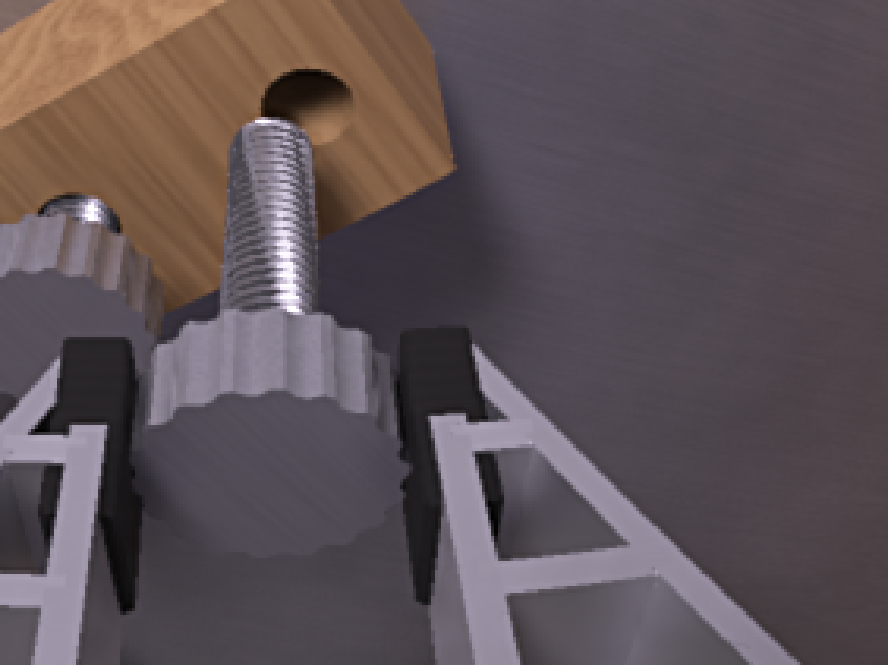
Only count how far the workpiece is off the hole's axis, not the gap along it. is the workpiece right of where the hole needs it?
no
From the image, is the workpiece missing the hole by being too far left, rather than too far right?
Yes
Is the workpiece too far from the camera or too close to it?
Too far from the camera, by 2.4 mm.
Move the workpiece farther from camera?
No
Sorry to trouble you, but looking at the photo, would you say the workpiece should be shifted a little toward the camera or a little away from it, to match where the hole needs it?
toward
